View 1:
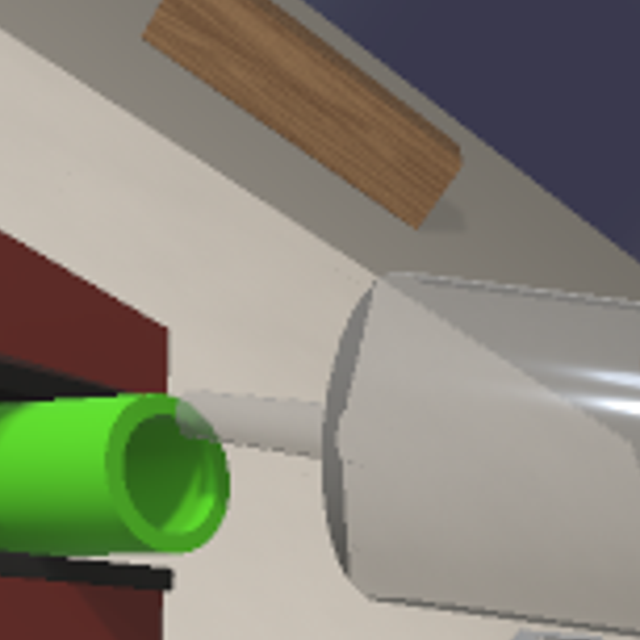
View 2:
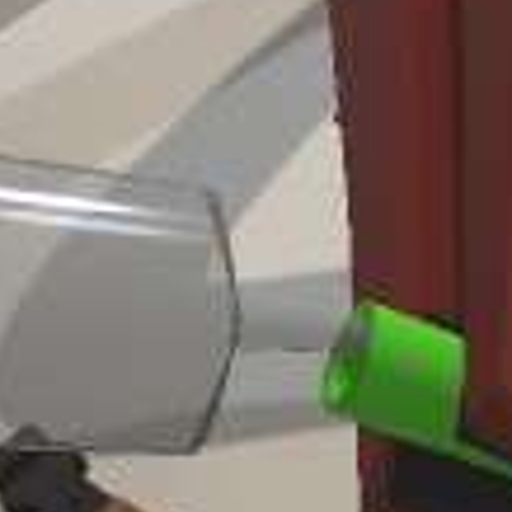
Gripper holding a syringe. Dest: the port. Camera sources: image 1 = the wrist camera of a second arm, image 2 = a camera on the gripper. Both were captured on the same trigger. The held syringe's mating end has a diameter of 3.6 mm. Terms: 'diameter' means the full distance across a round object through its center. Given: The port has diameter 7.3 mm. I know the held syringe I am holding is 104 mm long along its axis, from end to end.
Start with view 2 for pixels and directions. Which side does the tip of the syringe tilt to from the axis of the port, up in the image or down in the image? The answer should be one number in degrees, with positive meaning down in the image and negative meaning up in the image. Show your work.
Tip at (363, 336)
20 mm back along its center line: (96, 312)
If it were straight, that would be at (109, 239)
The difference has a component of 72.3 px down in the image
At about 14.04 px/mm, that's 72.3 / 14.04 = 5.1 mm
Its tail end leans asin(5.1 / 20) = 15° that way, so its tip points up in the image
Final answer: -15
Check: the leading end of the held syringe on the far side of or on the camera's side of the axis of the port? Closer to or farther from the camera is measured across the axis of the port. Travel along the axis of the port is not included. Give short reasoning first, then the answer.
View 2: tip at (363, 336), port at (347, 356)
View 1: tip at (189, 413), port at (171, 474)
Let g be the gap along the axis, d the offset away from view 2's camera, and s the offset downward in view 2
s ≈ -1.9 mm
In view 2 it looks -0.6 mm out along the axis: 0.95 g + 0.32 d = -0.6
In view 1 it looks 1.4 mm out along the axis: 0.72 g - 0.54 d + 0.43 s = 1.4
Solving: g = 0.5 mm, d = -3.4 mm
Final answer: Camera's side
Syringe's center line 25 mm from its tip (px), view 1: (584, 465)
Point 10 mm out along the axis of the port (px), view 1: (309, 468)
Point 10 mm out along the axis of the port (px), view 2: (230, 313)
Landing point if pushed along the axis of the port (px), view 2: (369, 339)
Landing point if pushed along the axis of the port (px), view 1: (182, 413)
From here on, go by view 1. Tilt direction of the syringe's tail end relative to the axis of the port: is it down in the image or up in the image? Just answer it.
Down
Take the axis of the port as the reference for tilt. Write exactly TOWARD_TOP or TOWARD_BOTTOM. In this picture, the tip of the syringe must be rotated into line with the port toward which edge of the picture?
TOWARD_BOTTOM
